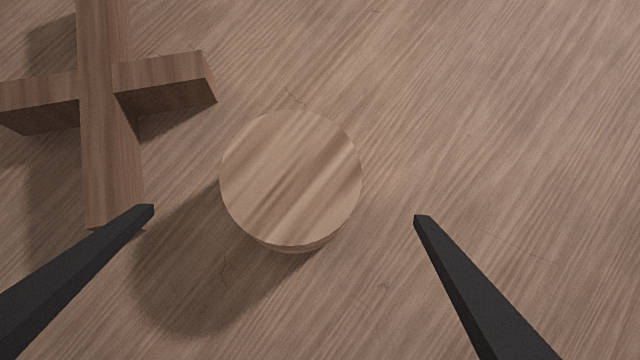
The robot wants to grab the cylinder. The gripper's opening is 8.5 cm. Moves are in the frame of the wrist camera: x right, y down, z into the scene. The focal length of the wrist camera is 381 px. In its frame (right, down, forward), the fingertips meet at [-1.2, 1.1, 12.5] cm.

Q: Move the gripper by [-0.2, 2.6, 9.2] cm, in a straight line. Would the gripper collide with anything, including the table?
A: Yes

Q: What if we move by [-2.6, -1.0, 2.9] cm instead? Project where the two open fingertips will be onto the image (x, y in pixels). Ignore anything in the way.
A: [121, 178] and [332, 187]
